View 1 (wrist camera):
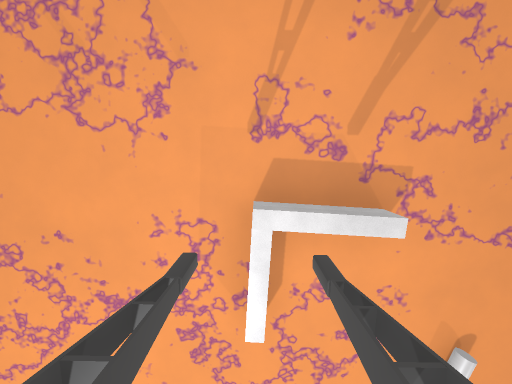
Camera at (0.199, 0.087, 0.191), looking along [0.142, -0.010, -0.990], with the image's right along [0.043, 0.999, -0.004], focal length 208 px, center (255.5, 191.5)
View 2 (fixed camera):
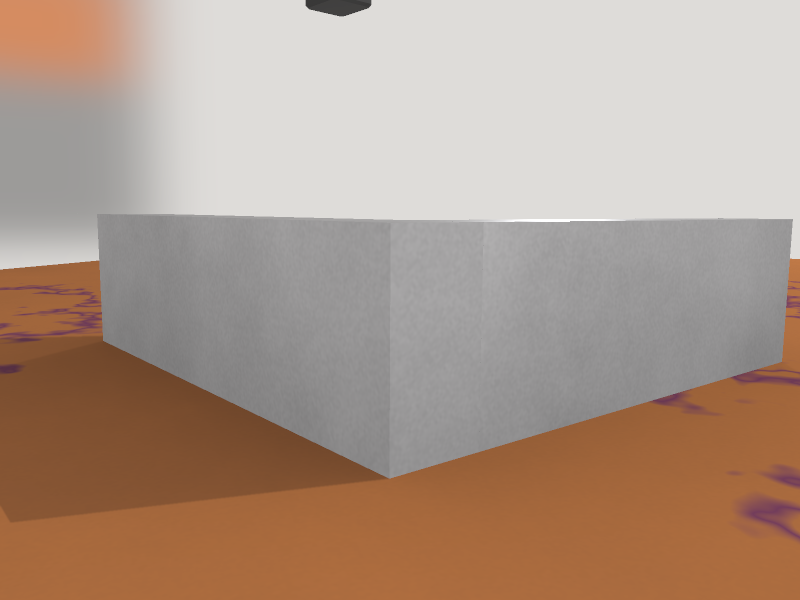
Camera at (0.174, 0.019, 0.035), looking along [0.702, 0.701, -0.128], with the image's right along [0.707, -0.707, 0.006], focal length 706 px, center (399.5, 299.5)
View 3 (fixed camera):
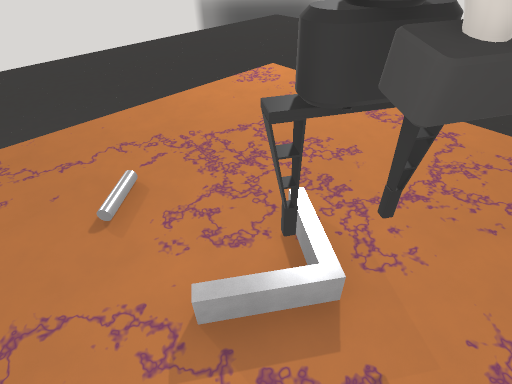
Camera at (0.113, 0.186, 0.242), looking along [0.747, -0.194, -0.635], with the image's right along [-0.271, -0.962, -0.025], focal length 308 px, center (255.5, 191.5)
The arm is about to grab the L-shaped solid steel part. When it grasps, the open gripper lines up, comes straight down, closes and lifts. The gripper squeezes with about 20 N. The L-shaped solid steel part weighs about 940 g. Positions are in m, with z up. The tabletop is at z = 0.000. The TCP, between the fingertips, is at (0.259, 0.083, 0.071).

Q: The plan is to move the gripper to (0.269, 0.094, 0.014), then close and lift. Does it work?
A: Yes.

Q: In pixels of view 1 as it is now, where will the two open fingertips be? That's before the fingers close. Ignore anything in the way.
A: (229, 240) and (307, 241)

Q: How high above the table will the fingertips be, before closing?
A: 0.014 m
